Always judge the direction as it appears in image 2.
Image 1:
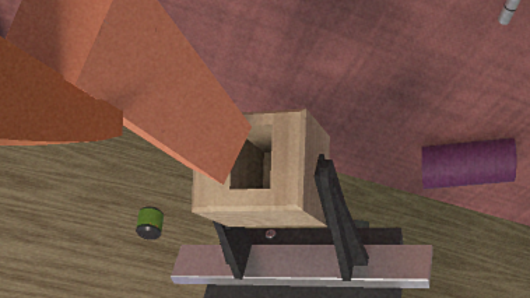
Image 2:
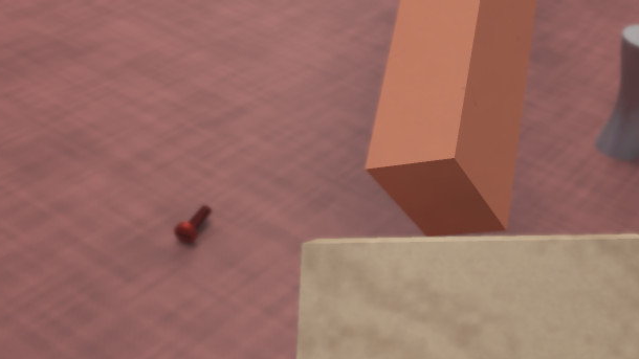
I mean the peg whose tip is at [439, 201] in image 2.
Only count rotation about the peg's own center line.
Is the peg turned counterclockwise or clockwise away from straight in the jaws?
Counterclockwise

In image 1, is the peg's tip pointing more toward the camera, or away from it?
Away
